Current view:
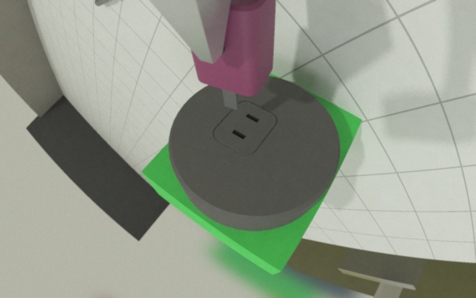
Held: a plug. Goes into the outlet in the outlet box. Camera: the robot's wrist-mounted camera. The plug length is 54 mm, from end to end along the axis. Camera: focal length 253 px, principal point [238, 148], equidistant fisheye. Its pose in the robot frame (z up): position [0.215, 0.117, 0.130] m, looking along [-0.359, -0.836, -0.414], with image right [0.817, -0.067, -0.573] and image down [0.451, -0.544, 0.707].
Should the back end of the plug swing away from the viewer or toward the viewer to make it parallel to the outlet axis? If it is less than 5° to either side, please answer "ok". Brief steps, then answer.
Tip at [237, 97]
30 mm back along its center line: [233, 45]
If it were straight, that would be at [236, 44]
The difference has a component of 0.8 px toward the viewer
At about 1.52 px/mm, that's 0.8 / 1.52 = 0.5 mm
Its back end leans asin(0.5 / 30) = 1° that way, so its tip points away from the viewer
=> ok
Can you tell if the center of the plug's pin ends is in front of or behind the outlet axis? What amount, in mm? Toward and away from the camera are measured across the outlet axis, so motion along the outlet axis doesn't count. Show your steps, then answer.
Tip at [237, 97], outlet at [245, 126]
Gap along the axis ≈ 19.2 mm
Pushed straight in, it lands at [238, 122]
Its miss has a component of 3.4 px away from the viewer
Scale that way ≈ 1.55 px/mm
Offset = 3.4 / 1.55 = 2.2 mm
=> 2.2 mm behind
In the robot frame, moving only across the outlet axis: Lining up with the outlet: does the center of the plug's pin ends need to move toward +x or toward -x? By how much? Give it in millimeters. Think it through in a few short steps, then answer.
Move to the right ≈ 3.9 mm, along [0.82, -0.05, -0.57]
Move away from the viewer ≈ -2.2 mm, along [-0.57, 0.04, -0.82]
x: 3.9 × 0.82 + -2.2 × -0.57 = 4.5 mm
=> 4.5 mm +x
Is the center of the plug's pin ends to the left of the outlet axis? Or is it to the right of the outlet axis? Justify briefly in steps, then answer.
Tip at [237, 97], outlet at [245, 126]
Gap along the axis ≈ 19.2 mm
Pushed straight in, it lands at [238, 122]
Its miss has a component of 7.5 px to the left
Scale that way ≈ 1.92 px/mm
Offset = 7.5 / 1.92 = 3.9 mm
=> left
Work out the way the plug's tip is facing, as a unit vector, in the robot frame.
[-0.04, -1.00, -0.04]
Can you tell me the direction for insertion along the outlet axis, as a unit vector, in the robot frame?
[-0.06, -1.00, 0.00]
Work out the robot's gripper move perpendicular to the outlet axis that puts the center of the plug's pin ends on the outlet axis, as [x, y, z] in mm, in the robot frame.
[4.4, -0.3, -0.4]
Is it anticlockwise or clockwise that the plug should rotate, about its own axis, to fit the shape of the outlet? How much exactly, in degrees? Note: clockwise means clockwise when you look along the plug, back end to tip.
9° clockwise
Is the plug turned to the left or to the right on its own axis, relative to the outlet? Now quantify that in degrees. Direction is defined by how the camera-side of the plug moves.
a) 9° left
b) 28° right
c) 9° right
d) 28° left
c
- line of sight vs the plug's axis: 42°
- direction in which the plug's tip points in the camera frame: [0.06, 0.50, 0.87]
